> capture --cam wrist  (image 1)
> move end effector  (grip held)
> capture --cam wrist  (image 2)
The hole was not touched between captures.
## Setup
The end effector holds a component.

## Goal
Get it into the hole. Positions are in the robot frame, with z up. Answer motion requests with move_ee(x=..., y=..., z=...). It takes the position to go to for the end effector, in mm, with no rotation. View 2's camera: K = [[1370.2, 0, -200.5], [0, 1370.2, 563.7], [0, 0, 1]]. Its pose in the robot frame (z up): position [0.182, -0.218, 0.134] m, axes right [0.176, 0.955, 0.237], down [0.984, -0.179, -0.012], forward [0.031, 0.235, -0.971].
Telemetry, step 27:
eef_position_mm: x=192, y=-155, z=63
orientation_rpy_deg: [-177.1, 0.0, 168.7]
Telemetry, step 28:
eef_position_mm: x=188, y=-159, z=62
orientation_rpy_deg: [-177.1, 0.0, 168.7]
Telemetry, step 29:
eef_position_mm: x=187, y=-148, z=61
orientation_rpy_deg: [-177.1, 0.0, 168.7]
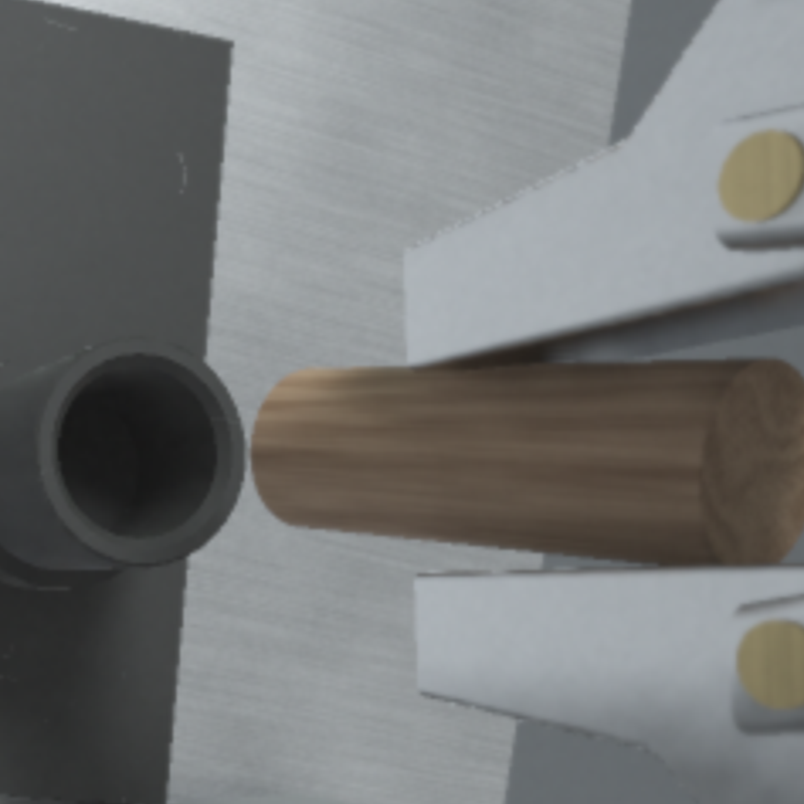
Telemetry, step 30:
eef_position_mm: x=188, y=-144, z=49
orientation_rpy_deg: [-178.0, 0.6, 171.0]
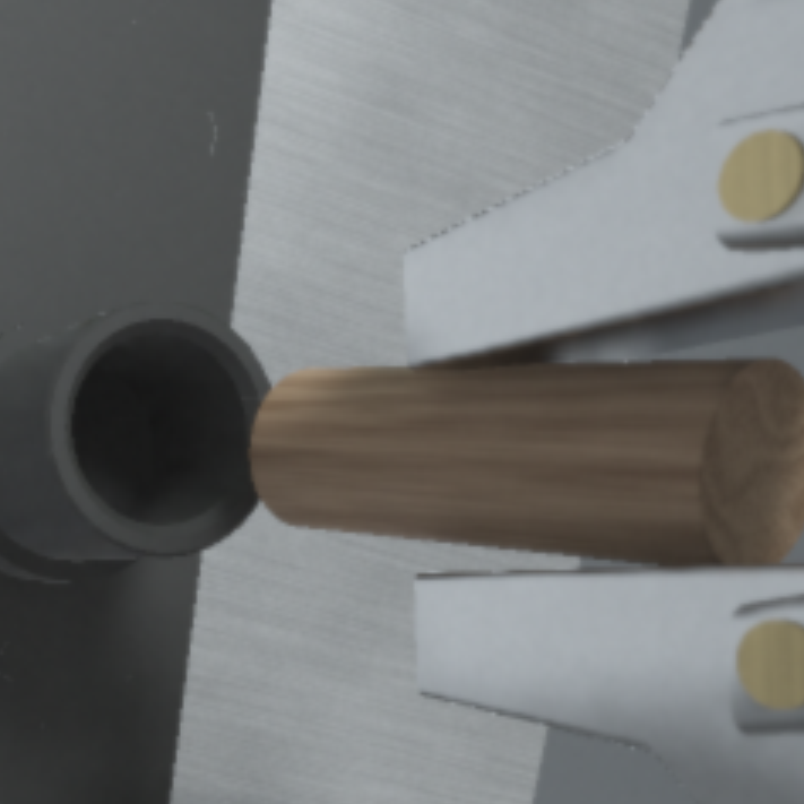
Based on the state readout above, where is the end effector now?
x=188, y=-144, z=49
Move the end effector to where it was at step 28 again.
move_ee(x=188, y=-159, z=62)
